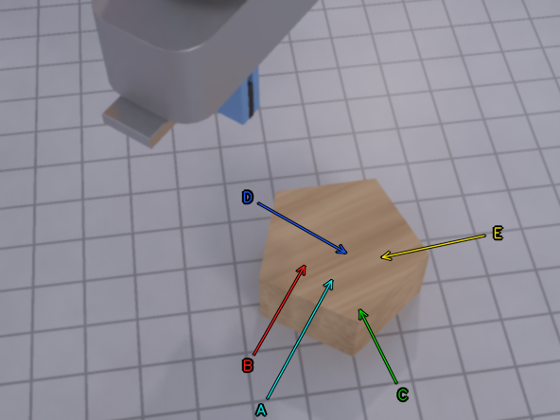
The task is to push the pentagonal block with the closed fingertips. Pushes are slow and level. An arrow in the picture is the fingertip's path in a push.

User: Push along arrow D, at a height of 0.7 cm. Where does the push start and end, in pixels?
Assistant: From (258, 203) to (345, 252)

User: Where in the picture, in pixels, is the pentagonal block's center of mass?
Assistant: (337, 262)

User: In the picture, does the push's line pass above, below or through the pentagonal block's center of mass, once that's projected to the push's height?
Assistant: Above it

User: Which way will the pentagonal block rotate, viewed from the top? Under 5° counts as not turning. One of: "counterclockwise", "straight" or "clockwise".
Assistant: clockwise
